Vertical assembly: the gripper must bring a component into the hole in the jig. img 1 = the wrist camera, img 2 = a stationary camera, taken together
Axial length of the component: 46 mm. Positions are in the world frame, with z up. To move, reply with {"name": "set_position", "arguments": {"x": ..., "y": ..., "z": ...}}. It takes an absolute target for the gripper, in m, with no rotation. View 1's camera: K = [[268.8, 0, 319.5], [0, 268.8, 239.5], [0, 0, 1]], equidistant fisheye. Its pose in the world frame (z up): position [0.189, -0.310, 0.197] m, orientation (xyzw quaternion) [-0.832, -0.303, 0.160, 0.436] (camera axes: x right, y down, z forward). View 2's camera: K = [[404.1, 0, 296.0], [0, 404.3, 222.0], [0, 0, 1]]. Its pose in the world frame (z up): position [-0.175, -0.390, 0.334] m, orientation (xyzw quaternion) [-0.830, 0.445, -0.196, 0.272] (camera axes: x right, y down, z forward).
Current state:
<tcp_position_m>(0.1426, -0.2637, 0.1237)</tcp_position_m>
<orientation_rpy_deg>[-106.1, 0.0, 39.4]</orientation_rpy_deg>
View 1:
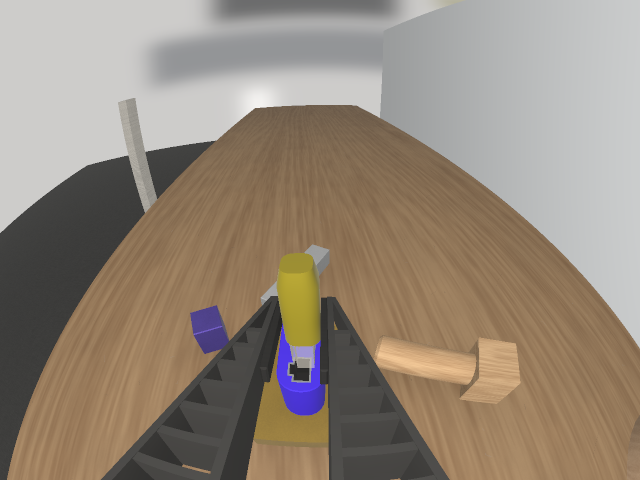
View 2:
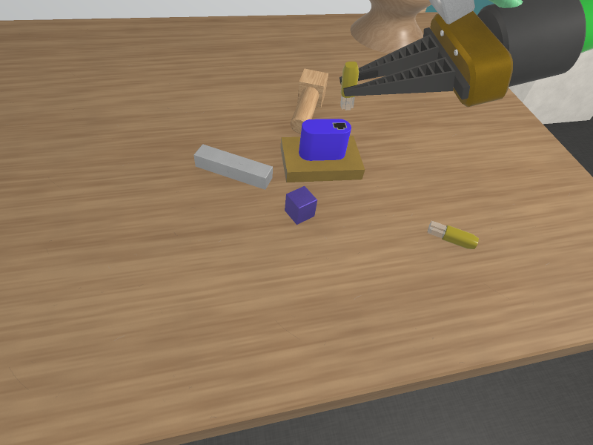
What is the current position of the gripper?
(0.1426, -0.2637, 0.1237)

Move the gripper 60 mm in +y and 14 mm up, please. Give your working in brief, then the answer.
Now at (0.1426, -0.2637, 0.1237)
Move by (0.0000, 0.0600, 0.0140)
x: 0.1426 + 0.0000 = 0.1426
y: -0.2637 + 0.0600 = -0.2037
z: 0.1237 + 0.0140 = 0.1377
Answer: {"name": "set_position", "arguments": {"x": 0.1426, "y": -0.2037, "z": 0.1377}}
